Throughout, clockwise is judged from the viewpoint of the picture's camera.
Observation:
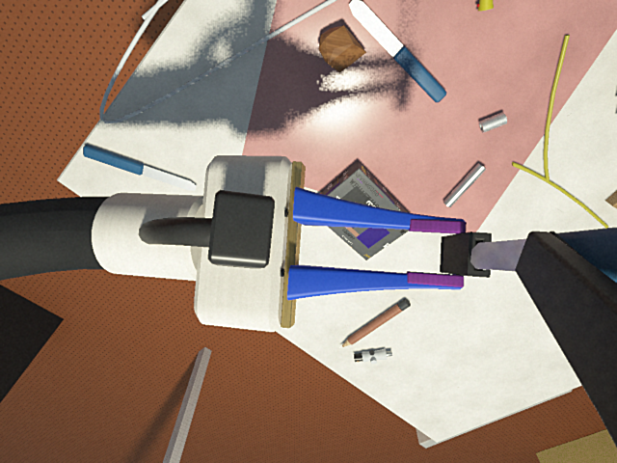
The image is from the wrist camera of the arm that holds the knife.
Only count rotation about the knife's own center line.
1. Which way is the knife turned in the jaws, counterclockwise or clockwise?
Clockwise
